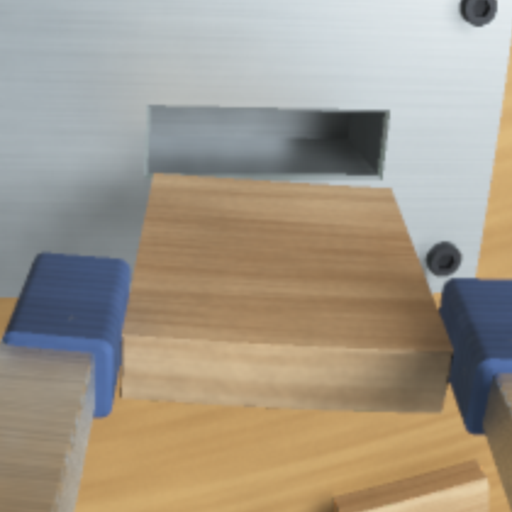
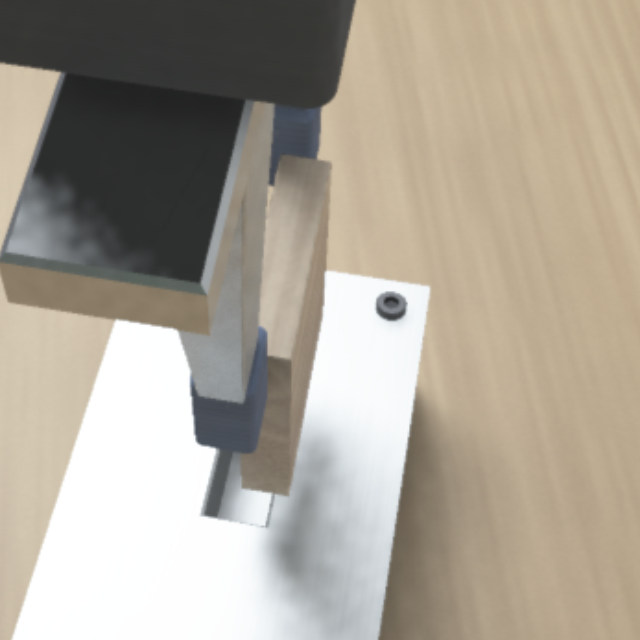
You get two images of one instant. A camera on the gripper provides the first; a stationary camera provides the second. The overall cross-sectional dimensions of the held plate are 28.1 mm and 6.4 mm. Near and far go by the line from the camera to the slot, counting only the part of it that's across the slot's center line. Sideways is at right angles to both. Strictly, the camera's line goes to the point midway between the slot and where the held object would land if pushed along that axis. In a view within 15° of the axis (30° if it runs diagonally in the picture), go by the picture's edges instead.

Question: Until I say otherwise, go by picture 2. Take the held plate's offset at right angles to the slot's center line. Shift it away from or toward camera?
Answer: Away

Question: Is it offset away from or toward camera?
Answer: Toward

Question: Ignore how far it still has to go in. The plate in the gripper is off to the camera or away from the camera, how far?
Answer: To the camera, 2.0 mm.

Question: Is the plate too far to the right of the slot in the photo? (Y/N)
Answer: Y

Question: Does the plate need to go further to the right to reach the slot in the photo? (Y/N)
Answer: N

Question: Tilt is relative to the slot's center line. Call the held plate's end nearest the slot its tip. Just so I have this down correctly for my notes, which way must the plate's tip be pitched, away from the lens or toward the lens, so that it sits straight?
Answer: Toward
